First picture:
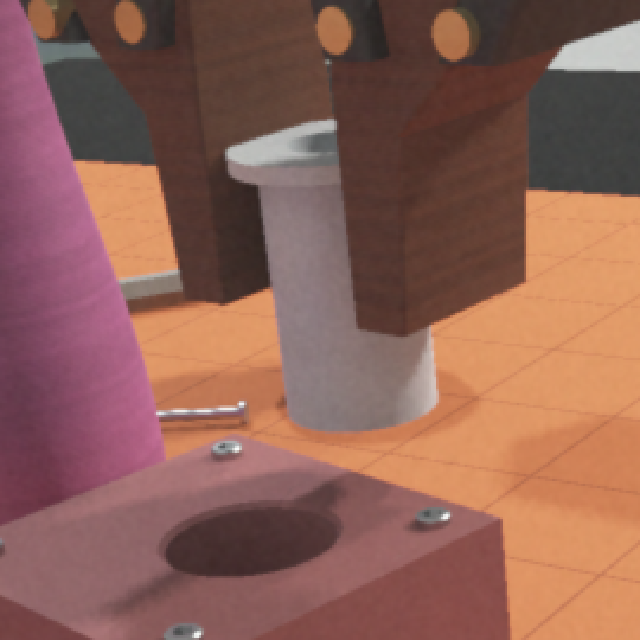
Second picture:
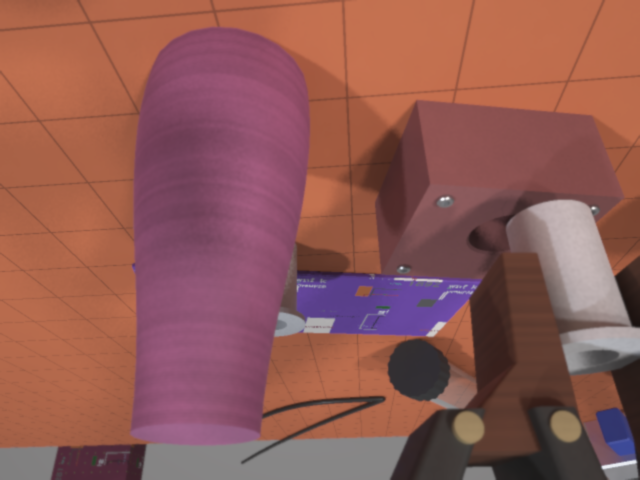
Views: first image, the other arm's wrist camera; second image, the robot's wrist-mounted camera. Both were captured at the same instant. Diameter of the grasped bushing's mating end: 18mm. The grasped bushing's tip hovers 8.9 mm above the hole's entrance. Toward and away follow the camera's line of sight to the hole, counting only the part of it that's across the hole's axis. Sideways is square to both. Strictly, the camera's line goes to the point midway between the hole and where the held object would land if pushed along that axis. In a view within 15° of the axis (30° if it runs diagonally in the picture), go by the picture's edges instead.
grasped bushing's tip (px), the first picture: (362, 405)
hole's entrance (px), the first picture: (250, 537)
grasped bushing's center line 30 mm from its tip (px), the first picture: (335, 153)
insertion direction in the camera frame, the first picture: [0.09, 0.89, 0.44]
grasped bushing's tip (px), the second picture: (547, 222)
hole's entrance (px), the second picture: (506, 235)
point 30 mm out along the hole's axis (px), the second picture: (532, 342)
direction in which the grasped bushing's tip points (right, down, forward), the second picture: [-0.01, -0.86, 0.51]
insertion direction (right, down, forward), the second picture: [-0.01, -0.86, 0.51]
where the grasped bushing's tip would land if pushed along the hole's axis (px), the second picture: (538, 190)
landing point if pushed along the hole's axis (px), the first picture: (370, 474)
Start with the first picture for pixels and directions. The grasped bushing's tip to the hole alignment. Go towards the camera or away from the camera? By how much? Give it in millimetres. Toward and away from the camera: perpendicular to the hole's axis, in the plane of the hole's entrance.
towards, 14.5 mm
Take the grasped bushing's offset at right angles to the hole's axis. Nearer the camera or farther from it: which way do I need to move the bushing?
Nearer the camera.
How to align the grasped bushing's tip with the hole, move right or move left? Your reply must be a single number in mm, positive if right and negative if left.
-14.9
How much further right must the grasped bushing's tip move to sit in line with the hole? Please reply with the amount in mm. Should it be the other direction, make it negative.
-14.9
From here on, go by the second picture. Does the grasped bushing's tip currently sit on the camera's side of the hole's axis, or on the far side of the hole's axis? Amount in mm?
camera's side, 18.4 mm
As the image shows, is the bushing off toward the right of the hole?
Yes
